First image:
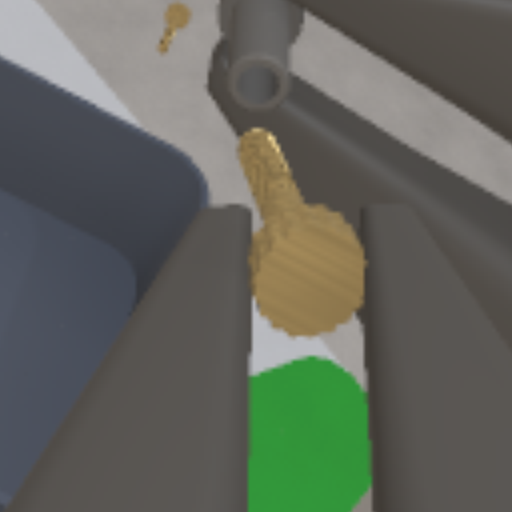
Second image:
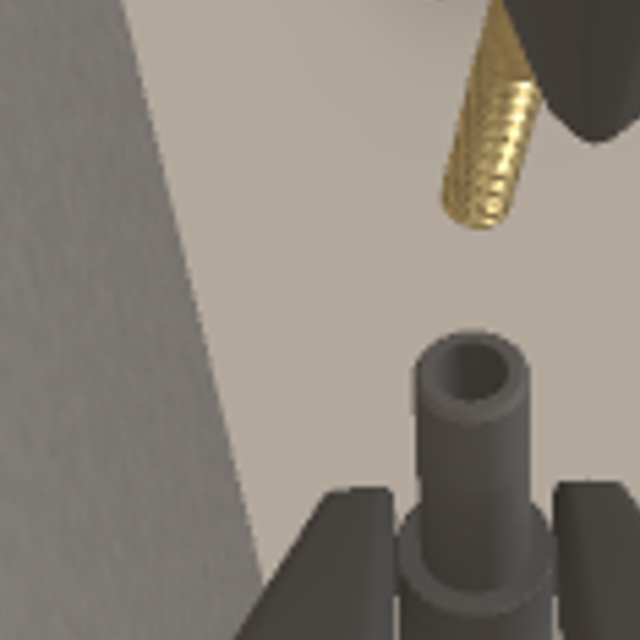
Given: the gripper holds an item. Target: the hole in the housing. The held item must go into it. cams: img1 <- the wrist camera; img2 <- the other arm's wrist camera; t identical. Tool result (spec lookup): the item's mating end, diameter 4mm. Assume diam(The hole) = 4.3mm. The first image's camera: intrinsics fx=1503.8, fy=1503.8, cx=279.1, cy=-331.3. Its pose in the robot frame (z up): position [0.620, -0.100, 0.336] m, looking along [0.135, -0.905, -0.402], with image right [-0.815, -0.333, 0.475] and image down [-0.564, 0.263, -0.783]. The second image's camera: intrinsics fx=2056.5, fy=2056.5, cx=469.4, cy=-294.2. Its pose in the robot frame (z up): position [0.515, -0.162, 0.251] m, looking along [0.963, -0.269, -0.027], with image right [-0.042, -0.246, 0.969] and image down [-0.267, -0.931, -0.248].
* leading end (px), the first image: [256, 148]
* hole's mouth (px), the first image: [258, 84]
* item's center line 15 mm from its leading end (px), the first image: [288, 225]
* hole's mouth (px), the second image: [471, 371]
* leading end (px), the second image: [474, 201]
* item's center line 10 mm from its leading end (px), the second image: [508, 77]
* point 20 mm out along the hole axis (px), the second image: [465, 105]
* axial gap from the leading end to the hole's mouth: 13 mm
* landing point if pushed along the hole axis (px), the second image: [477, 368]
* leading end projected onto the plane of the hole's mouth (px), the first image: [258, 81]
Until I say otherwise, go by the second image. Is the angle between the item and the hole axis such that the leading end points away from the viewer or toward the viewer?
away
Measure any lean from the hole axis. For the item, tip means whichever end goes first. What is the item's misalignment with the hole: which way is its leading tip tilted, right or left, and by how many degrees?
Left, 10.8 degrees
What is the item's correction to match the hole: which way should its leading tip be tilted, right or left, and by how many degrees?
Right, 10.8 degrees
